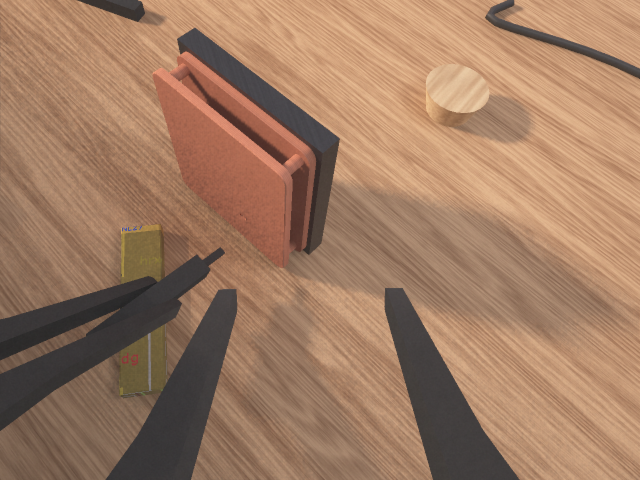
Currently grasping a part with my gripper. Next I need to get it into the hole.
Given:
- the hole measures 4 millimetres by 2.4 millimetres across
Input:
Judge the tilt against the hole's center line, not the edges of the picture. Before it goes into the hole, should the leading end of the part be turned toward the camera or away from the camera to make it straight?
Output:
toward
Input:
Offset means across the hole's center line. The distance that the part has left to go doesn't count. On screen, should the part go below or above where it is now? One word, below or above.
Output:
above
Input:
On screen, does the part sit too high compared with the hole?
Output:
No
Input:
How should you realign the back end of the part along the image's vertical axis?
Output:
Tilt it down
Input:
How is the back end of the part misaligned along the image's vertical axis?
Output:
Tilted up
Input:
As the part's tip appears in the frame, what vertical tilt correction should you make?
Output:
Tip tilted up
